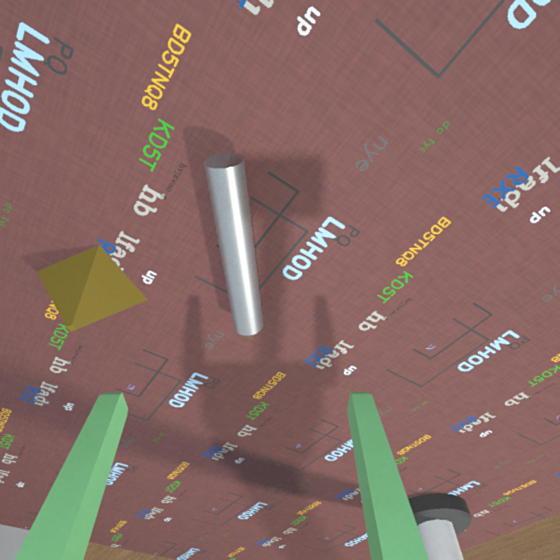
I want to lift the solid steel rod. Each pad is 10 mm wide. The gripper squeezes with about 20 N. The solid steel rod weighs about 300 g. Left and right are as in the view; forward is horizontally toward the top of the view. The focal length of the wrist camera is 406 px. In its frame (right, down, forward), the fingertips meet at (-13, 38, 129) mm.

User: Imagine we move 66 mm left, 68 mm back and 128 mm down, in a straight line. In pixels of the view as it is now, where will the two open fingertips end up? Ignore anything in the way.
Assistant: (103, 297) and (210, 297)

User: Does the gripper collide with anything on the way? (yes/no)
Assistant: yes
